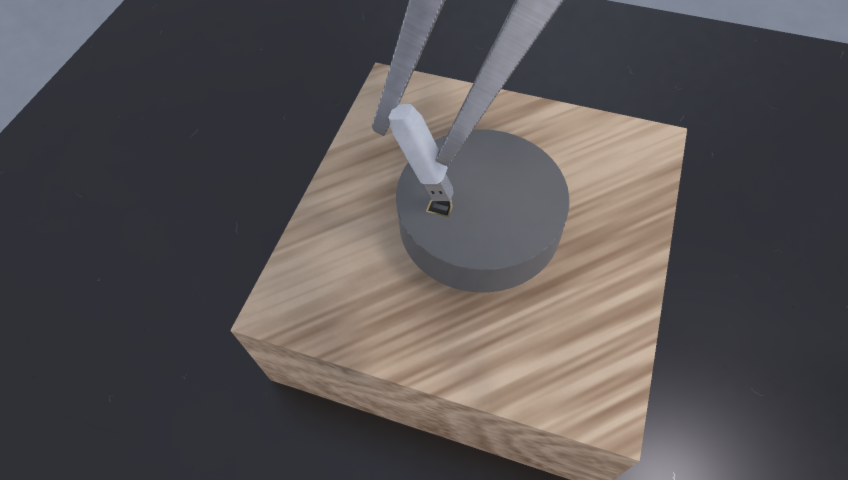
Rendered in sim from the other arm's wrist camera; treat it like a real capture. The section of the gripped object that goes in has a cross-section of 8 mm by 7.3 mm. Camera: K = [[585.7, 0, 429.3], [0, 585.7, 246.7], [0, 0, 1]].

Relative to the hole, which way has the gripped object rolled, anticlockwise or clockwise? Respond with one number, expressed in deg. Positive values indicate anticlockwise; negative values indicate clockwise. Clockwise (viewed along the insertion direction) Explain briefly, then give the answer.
Across its tip, its midline runs from [435, 194] to [453, 194]
Matched to the hole, that would run from [435, 194] to [453, 194]
So it's rolled about 0°
=> 0
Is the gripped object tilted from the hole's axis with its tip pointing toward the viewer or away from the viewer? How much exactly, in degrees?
7° toward
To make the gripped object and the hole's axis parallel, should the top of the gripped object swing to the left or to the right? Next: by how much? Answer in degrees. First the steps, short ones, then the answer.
Tip at [444, 194]
30 mm back along its center line: [416, 142]
If it were straight, that would be at [443, 145]
The difference has a component of 27.0 px to the left
At about 2.71 px/mm, that's 27.0 / 2.71 = 10.0 mm
Its top leans asin(10.0 / 30) = 19° that way, so its tip points to the right
=> 19° right
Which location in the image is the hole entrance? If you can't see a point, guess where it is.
[440, 205]
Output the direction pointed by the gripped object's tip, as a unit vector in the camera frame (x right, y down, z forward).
[0.36, 0.58, 0.73]
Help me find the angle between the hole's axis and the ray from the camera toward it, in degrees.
35
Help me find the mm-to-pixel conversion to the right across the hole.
2.4
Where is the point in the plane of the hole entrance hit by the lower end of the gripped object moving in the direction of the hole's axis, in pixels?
[444, 205]
